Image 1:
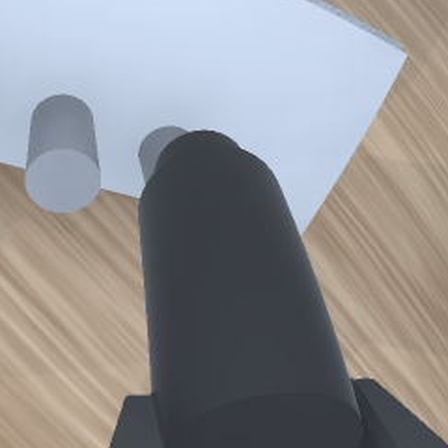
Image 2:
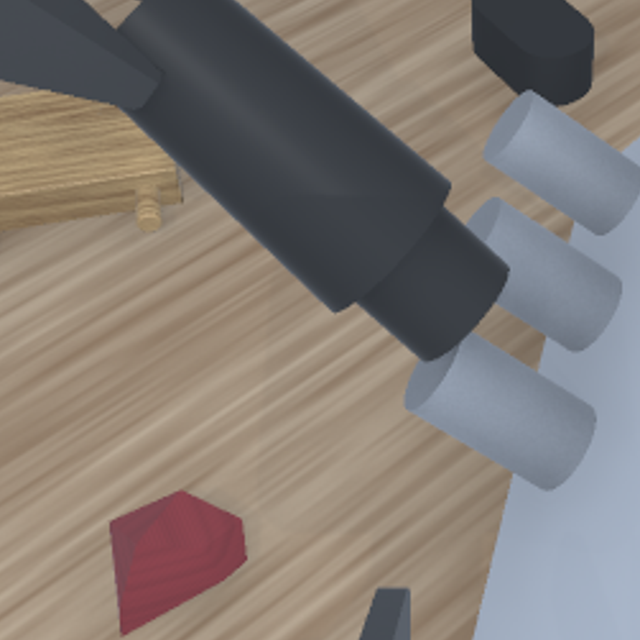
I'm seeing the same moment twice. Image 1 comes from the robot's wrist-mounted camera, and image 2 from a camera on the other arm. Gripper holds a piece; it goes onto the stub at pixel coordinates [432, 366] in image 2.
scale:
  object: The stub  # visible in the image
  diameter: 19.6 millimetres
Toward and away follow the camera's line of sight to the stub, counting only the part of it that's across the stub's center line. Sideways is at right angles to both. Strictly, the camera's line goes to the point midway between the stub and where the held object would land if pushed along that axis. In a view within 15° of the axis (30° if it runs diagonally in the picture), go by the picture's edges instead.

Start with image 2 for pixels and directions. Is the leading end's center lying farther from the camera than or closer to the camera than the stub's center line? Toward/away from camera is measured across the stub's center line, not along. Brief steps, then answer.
Image 2: leading end at x=465, y=312, stub at x=432, y=366
Image 1: leading end at x=201, y=174, stub at x=189, y=214
Let g be the gap along the axis, d the offset away from image 2's camera, and s the offset downward in image 2
s ≈ -11.9 mm
In image 2 it looks -0.1 mm out along the axis: 0.95 g + 0.31 d + 0.01 s = -0.1
In image 1 it looks 6.2 mm across the axis (right is positive): -0.99 d + 0.17 s = 6.2
Solving: g = 2.7 mm, d = -8.3 mm
=> Closer
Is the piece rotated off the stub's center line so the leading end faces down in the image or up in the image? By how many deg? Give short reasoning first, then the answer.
Leading end at x=465, y=312
50 mm back along its center line: x=268, y=135
If it were straight, that would be at x=241, y=172
The difference has a component of 46.0 px up in the image
At about 5.56 px/mm, that's 46.0 / 5.56 = 8.3 mm
Its rear end leans asin(8.3 / 50) = 10° that way, so its leading end points down in the image
=> Down, 10°
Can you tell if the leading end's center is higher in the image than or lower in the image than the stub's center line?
Higher
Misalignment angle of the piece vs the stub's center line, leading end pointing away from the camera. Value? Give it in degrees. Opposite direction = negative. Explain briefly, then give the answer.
If it were straight, the piece would be seen about 72° from end-on
It's seen about 75° from end-on
Its rear end leans 75 - 72 = 3° farther from the camera, so its leading end points closer to the camera
=> -3
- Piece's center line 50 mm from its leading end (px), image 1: x=232, y=303
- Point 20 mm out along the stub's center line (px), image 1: x=205, y=263
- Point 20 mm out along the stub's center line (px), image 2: x=347, y=314
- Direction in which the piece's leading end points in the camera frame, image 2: [0.71, 0.67, 0.24]
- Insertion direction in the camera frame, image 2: [0.79, 0.53, 0.31]
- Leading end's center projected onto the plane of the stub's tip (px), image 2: x=476, y=320
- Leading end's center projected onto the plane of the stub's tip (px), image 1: x=199, y=169
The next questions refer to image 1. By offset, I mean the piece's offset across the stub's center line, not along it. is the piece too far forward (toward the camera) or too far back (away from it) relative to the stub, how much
too far forward, 13.0 mm
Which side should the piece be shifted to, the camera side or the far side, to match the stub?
The far side, 13.0 mm.
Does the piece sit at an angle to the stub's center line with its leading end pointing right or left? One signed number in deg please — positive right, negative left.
4
